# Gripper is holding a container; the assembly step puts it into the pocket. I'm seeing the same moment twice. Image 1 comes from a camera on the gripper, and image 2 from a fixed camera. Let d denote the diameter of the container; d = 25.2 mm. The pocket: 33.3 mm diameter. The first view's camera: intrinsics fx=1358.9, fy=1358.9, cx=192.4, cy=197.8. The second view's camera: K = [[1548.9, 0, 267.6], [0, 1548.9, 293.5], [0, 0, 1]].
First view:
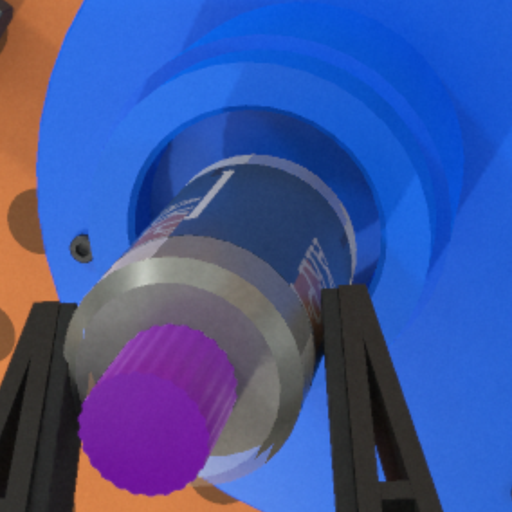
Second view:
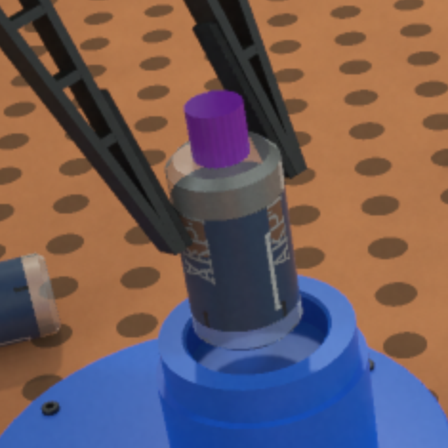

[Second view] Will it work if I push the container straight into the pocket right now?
Yes. It's lined up and straight, so guide it straight in.
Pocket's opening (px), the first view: (254, 234)
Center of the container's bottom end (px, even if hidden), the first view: (262, 243)
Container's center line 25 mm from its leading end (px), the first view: (219, 311)
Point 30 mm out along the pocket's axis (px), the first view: (200, 315)
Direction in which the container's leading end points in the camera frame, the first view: [0.24, -0.28, 0.93]
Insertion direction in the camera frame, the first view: [0.24, -0.28, 0.93]
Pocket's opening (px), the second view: (256, 328)
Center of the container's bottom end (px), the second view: (248, 323)
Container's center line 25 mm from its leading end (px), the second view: (233, 231)
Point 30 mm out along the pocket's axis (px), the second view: (239, 218)
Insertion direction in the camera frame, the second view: [0.12, 0.82, 0.55]
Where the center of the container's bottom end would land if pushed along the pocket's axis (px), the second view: (249, 329)
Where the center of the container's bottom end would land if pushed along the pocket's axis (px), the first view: (265, 239)
